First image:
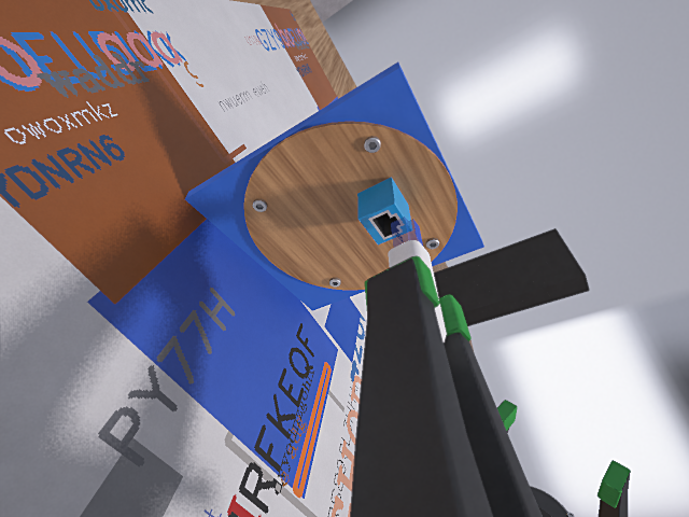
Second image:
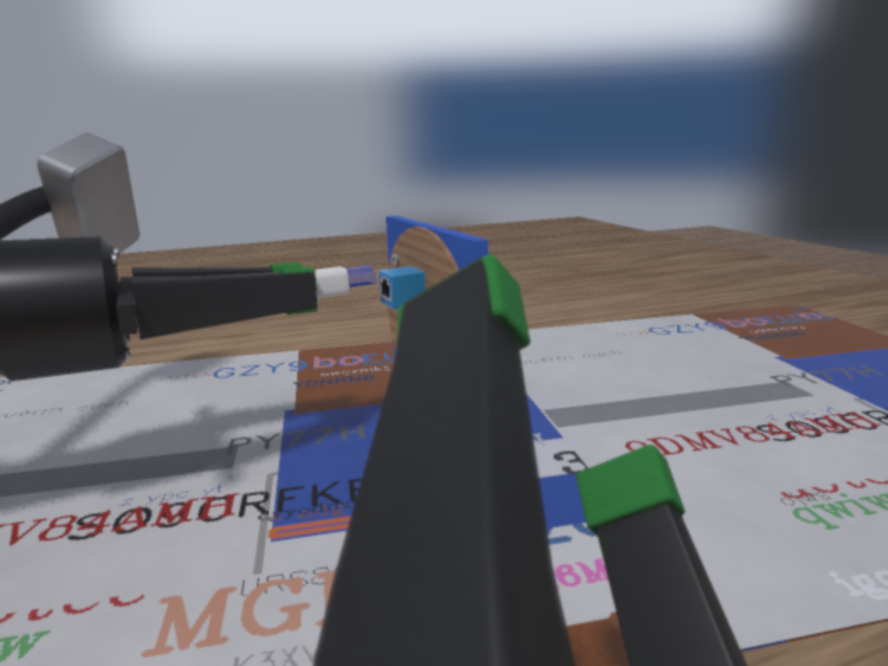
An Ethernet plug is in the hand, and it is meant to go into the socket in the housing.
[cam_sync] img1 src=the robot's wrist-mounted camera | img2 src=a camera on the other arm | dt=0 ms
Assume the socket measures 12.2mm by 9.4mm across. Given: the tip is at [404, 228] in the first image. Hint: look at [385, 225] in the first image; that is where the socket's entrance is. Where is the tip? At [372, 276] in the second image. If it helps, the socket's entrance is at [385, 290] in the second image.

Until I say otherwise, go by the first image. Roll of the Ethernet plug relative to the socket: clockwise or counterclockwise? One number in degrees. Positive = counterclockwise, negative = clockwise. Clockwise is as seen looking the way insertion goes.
+5
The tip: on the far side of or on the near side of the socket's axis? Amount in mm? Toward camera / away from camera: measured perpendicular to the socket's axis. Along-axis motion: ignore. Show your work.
The first image: tip at [404, 228], socket at [385, 225]
The second image: tip at [372, 276], socket at [385, 290]
Let g be the gap along the axis, d the offset away from the first image's camera, and s the offset to the right in the first image
s ≈ 7.7 mm
In the first image it looks 2.0 mm out along the axis: 0.66 g + 0.75 d - 0.03 s = 2.0
In the second image it looks 5.8 mm out along the axis: 0.94 g - 0.28 d - 0.2 s = 5.8
Solving: g = 6.9 mm, d = -3.1 mm
=> Near side, 3.1 mm
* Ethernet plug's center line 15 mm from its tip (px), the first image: [408, 254]
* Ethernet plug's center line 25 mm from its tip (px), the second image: [325, 282]
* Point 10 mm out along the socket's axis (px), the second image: [367, 292]
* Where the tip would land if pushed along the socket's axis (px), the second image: [384, 274]
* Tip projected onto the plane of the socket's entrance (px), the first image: [402, 217]
